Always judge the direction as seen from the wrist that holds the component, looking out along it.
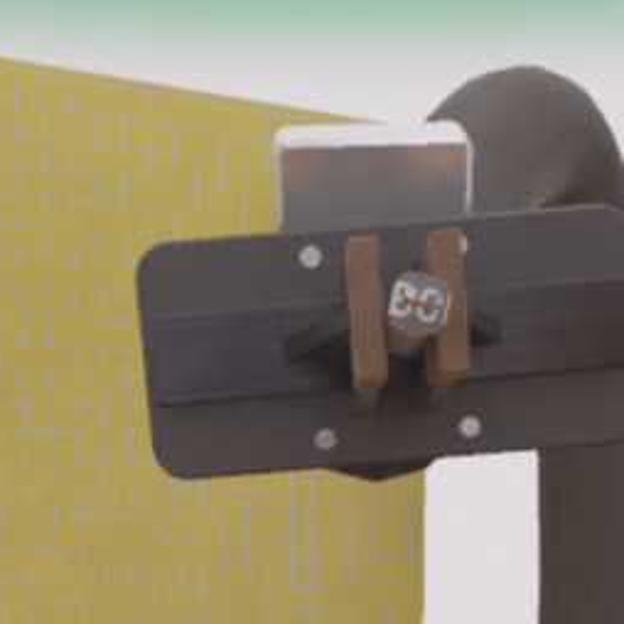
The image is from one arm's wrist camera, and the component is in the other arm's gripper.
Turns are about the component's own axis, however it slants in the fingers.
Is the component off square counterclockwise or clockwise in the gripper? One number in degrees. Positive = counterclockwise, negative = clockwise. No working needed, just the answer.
17
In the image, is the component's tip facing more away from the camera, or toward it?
Toward
